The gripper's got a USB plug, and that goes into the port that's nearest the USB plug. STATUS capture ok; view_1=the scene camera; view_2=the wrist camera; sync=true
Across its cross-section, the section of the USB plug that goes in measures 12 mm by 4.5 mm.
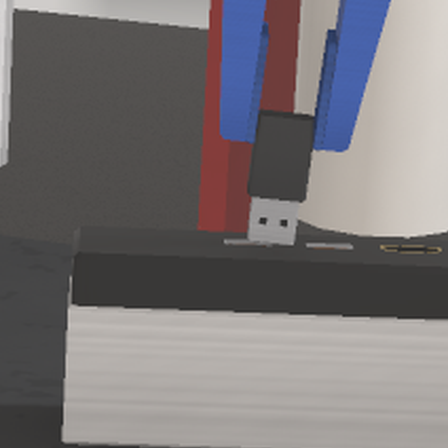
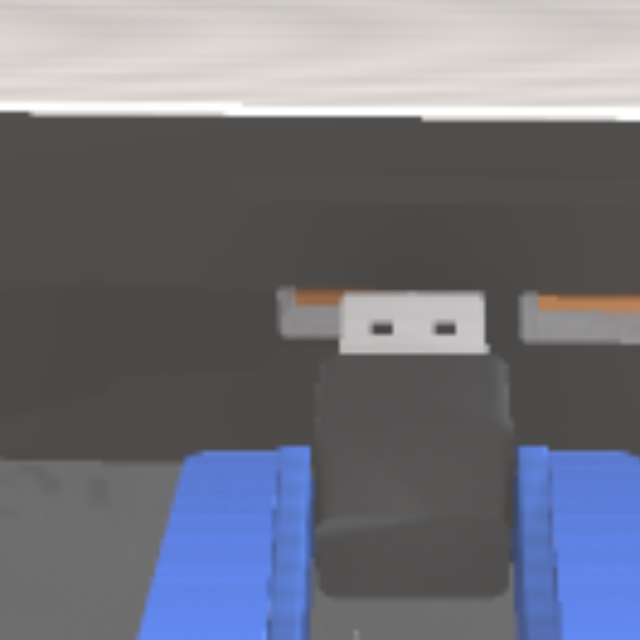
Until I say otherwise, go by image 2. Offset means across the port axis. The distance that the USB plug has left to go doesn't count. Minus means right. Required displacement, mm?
5.5 mm
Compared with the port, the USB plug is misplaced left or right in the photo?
Right
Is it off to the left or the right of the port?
right
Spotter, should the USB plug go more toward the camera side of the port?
No
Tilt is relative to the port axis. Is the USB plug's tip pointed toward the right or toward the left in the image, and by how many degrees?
Toward the left, 4°
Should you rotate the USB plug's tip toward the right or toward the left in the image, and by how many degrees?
Toward the right, 4°
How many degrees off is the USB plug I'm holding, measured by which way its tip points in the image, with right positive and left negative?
-4°
